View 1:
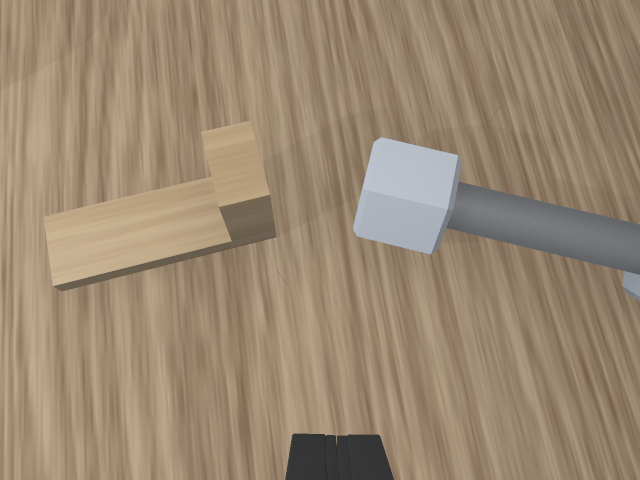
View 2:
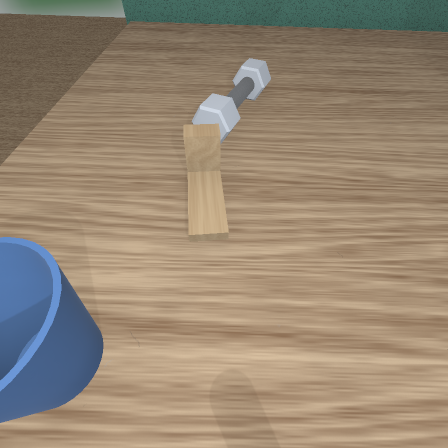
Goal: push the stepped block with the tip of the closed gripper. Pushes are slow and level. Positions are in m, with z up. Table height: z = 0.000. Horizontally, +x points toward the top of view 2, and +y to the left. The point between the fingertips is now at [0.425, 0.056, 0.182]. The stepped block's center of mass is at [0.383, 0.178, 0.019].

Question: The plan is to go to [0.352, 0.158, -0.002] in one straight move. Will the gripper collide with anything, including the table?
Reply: Yes
